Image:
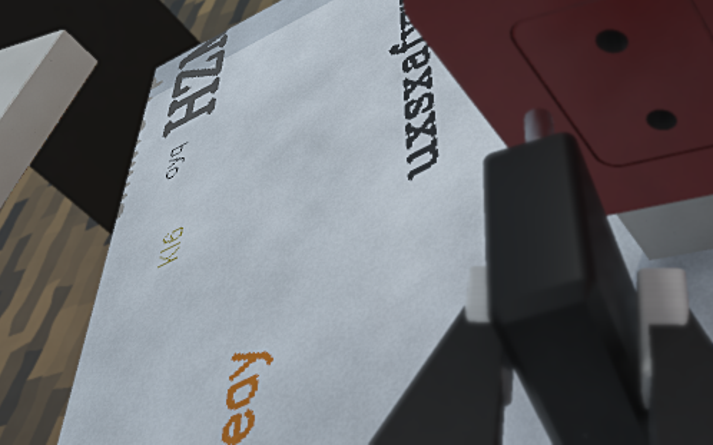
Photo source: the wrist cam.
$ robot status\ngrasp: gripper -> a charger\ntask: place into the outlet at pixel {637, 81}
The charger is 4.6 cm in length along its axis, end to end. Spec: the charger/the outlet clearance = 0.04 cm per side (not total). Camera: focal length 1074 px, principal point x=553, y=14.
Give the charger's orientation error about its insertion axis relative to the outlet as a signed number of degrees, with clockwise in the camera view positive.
10°
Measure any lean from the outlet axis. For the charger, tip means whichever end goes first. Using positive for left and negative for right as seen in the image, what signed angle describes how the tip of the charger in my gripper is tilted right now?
11°
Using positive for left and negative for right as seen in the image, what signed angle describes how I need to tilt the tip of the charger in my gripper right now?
-11°
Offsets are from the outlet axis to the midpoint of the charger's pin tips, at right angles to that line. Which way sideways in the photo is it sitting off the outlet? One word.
left
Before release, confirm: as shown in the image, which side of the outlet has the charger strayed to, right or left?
Left
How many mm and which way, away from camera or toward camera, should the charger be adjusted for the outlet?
10 mm toward the camera.
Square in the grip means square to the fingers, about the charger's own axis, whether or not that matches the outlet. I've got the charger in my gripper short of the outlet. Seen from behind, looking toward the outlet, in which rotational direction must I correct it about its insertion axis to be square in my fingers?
Clockwise
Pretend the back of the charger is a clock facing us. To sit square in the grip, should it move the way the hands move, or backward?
It should move the way the hands move, 17°.
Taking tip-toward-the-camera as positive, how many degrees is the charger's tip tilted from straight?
-13 degrees
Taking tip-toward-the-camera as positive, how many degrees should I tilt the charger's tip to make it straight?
13 degrees
